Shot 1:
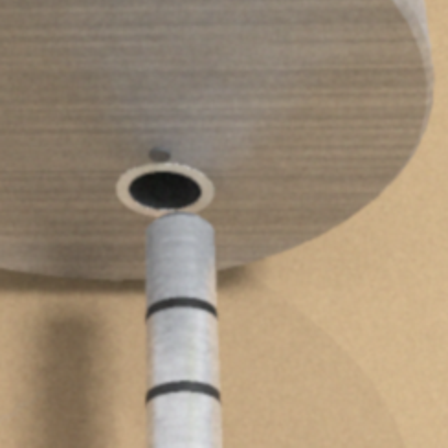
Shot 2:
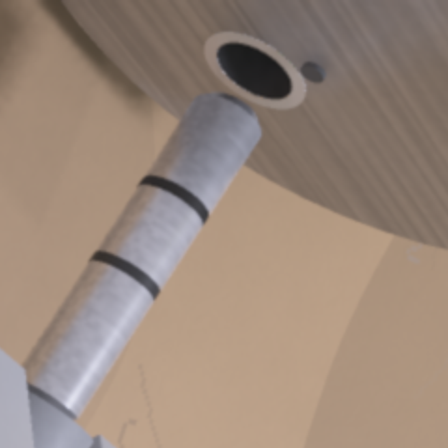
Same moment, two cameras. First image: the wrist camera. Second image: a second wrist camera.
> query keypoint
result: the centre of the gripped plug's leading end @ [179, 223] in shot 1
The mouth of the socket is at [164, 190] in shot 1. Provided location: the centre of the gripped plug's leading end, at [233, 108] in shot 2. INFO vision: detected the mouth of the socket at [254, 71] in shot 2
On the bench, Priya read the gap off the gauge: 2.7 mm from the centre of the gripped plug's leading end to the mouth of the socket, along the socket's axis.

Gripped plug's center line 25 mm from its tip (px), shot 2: [71, 358]
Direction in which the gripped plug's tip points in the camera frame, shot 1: [-0.02, -0.74, 0.67]

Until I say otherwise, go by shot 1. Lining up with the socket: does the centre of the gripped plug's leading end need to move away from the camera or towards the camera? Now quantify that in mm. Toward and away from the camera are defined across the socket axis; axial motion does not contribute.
Towards, 1.2 mm

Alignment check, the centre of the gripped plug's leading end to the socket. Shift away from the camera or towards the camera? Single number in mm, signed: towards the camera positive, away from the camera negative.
1.2
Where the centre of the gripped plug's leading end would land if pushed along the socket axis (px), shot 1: [180, 198]

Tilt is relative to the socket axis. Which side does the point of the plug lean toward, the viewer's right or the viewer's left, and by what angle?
The viewer's left, 3°

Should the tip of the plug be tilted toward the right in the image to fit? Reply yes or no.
yes
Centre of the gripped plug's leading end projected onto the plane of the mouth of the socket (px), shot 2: [251, 82]

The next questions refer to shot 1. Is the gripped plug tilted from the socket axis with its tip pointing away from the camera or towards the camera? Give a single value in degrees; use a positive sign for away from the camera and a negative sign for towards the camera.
-1
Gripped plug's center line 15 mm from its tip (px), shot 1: [182, 378]

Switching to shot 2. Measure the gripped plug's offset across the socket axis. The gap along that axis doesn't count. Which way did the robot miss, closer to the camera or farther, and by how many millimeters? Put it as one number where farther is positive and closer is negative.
+1.9 mm

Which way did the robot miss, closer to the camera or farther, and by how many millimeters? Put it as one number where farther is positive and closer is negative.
+1.9 mm

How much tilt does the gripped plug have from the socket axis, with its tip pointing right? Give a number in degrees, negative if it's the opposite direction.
-1

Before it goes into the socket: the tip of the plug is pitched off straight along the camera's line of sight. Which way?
Toward the lens

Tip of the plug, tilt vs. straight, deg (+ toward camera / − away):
3°
